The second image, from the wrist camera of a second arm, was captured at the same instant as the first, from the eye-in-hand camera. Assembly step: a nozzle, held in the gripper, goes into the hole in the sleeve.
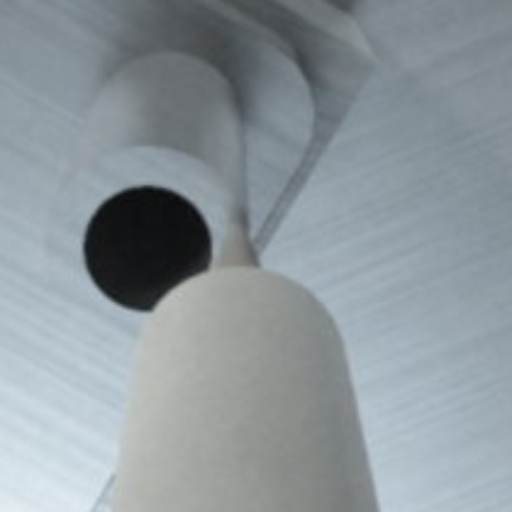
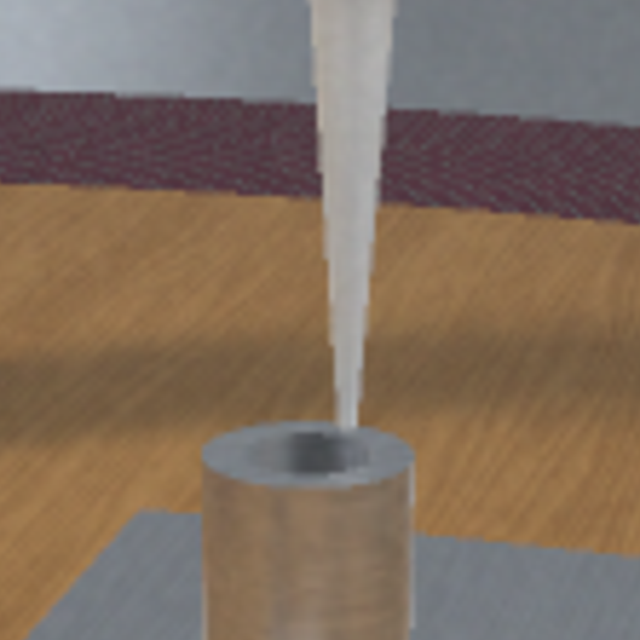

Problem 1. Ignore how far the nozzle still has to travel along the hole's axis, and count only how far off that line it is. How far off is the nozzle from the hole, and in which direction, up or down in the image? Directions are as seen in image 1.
1.7 mm up
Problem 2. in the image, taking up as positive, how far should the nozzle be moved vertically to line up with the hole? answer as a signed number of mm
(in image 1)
-1.7 mm
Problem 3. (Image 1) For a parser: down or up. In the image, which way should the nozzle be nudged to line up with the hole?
down
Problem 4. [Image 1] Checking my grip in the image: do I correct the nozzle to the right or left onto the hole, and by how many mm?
Left, 8.5 mm
